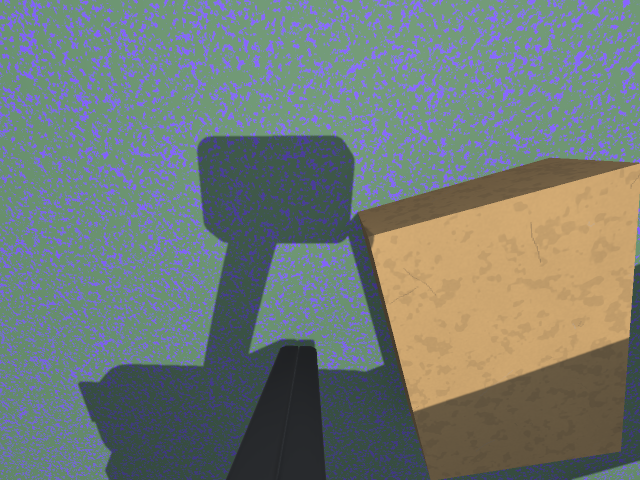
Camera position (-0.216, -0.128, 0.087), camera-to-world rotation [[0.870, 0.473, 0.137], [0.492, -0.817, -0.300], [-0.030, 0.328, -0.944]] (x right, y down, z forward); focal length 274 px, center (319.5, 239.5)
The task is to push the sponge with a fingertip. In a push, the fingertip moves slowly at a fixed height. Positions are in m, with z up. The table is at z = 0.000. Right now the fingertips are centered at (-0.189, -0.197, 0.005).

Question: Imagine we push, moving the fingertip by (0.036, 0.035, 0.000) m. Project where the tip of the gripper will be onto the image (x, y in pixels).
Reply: (433, 324)

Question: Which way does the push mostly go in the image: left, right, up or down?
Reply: right

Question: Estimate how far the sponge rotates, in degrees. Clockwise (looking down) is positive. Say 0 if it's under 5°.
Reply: 0
